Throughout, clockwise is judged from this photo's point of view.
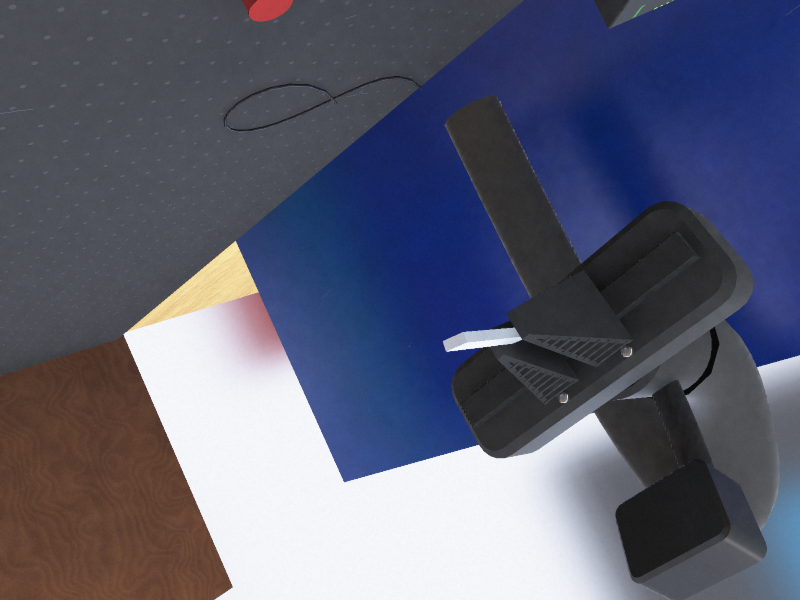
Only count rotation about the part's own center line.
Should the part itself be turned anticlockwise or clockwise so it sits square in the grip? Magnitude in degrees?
Anticlockwise, 16°
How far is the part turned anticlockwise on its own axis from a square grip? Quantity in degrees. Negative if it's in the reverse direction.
-16
